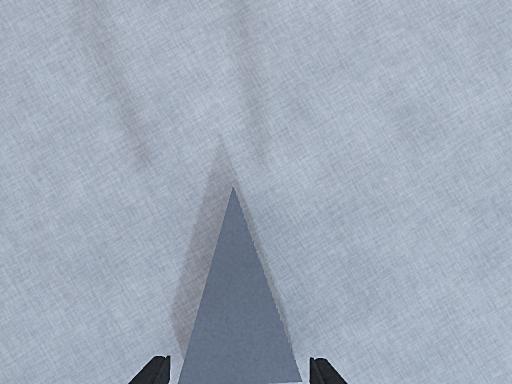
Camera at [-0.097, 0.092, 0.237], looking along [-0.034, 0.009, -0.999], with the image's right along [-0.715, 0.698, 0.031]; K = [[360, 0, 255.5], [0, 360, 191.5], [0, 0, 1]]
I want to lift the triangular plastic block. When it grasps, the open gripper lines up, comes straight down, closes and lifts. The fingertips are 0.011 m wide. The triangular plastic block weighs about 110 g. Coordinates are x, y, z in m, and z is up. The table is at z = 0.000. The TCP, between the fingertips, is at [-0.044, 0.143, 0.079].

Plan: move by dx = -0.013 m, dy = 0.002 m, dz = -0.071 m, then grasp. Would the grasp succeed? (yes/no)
no

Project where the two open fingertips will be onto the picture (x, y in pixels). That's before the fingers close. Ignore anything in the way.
[211, 301] and [306, 303]

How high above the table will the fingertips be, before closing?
0.008 m
